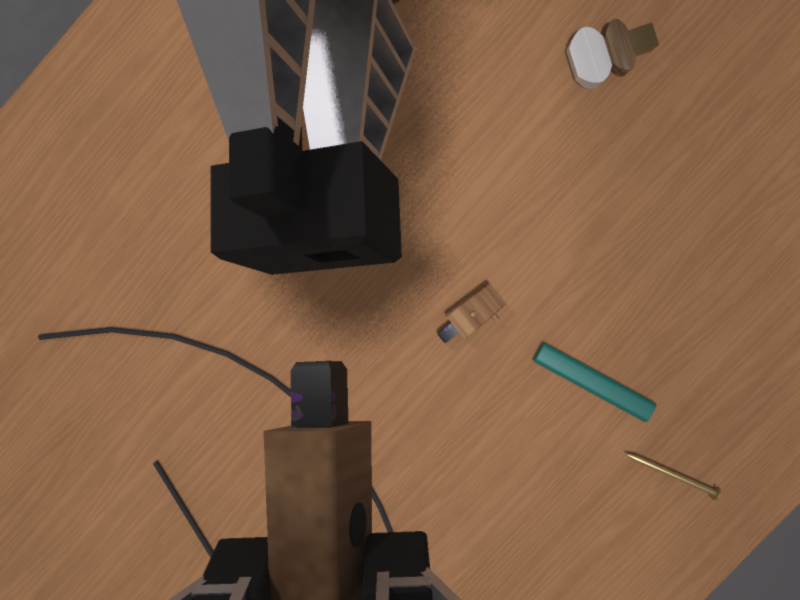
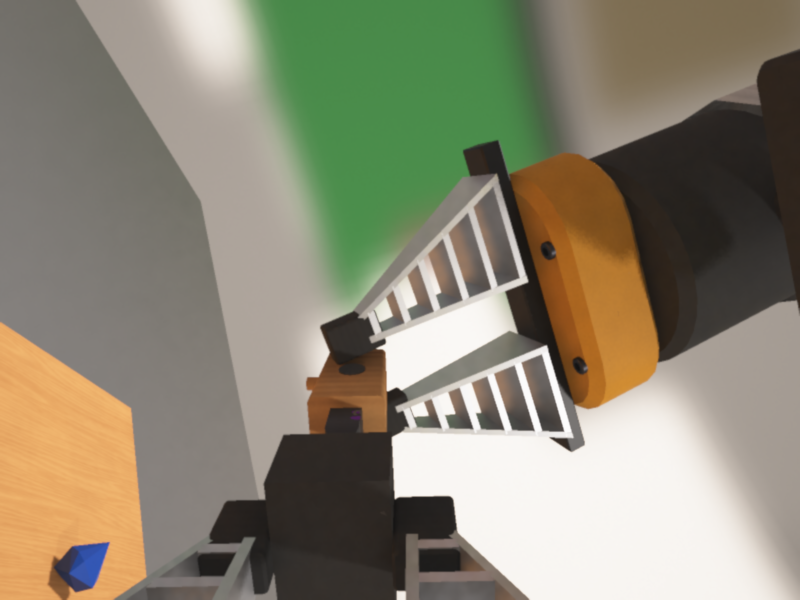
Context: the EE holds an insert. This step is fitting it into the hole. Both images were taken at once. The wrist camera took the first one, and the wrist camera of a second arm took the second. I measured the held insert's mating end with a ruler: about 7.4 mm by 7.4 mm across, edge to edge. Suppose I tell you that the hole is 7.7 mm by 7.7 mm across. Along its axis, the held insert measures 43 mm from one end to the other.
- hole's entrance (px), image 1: (332, 256)
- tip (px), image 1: (319, 361)
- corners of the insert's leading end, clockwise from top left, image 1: (296, 362), (328, 360), (341, 361), (311, 362)
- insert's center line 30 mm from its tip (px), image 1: (322, 541)
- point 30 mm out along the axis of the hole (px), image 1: (337, 438)
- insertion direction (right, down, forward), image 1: [-0.04, -0.99, 0.13]
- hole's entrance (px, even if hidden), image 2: (351, 473)
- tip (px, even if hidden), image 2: (341, 446)
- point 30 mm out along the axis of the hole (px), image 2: (363, 400)
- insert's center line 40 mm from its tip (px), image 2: (357, 372)
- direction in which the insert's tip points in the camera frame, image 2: [-0.01, 0.28, -0.96]
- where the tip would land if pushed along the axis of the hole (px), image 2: (331, 495)
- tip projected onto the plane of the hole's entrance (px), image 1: (316, 263)
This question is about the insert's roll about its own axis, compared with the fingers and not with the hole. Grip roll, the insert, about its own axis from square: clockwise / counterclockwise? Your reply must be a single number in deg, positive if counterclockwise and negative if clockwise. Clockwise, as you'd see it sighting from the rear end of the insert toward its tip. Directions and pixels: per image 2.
17
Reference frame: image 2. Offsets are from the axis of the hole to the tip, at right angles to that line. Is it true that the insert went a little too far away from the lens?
Yes
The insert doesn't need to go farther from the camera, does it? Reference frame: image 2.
No, it doesn't.
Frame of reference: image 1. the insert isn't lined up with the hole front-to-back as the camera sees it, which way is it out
back, away from the camera
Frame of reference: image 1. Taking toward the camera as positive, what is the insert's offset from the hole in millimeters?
-5.5 mm
